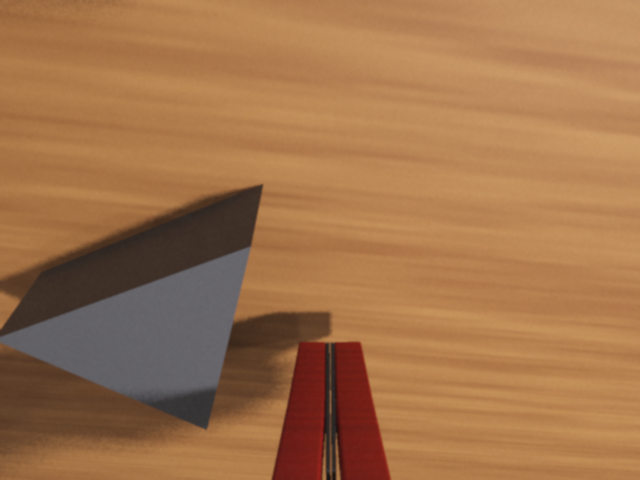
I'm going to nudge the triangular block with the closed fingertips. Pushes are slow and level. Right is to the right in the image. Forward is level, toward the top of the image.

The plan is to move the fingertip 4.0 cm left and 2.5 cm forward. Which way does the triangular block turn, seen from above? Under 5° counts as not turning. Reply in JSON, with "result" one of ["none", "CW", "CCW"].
{"result": "CCW"}
